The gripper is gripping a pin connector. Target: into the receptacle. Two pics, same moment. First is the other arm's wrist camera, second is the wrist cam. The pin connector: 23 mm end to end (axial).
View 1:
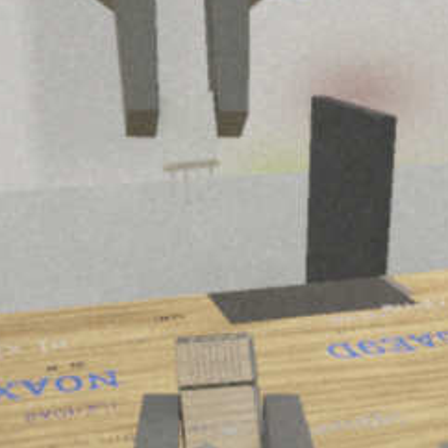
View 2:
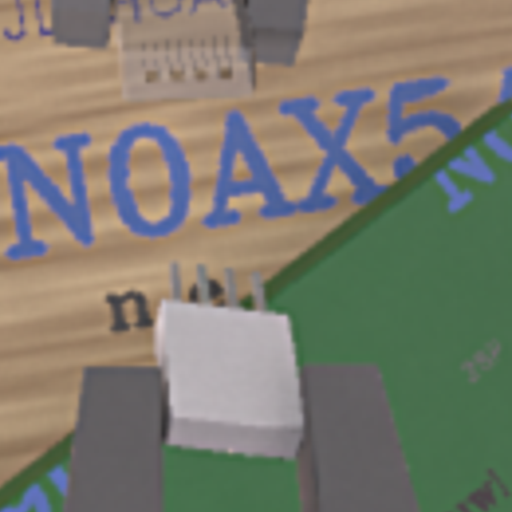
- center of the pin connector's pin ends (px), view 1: [194, 202]
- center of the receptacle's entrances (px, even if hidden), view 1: [212, 337]
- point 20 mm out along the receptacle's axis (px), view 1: [200, 233]
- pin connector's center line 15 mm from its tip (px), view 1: [188, 132]
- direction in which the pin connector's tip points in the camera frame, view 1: [0.08, 0.95, -0.31]
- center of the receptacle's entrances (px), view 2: [189, 75]
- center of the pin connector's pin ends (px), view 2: [214, 269]
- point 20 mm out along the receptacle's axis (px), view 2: [207, 177]
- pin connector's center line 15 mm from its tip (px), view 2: [227, 375]
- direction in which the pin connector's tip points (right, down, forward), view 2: [-0.03, -0.50, 0.86]
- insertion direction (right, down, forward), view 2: [-0.05, -0.48, 0.87]
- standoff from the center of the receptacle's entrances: 28.1 mm
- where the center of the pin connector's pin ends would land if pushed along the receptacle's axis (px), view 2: [189, 116]
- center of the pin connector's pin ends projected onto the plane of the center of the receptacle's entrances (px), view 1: [209, 343]
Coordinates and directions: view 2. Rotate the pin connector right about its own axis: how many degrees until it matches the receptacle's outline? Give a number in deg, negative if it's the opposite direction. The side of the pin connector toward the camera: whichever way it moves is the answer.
-11
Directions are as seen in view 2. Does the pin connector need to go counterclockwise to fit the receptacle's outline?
Yes
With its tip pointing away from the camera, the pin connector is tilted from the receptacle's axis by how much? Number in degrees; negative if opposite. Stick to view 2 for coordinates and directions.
-1
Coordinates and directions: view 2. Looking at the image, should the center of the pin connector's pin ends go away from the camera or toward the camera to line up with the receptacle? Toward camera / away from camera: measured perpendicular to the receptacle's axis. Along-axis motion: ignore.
toward
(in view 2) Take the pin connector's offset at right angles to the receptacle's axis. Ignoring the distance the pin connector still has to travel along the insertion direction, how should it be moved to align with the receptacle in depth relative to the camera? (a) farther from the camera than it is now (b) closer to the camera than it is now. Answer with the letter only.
b
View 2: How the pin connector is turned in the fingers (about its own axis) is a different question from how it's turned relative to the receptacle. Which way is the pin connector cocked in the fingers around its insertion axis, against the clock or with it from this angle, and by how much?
With the clock, 11°
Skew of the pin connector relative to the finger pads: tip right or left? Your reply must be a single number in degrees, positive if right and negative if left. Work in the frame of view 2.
-2
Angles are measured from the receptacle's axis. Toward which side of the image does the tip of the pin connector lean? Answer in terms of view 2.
Right
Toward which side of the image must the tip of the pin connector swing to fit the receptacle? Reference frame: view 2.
Left
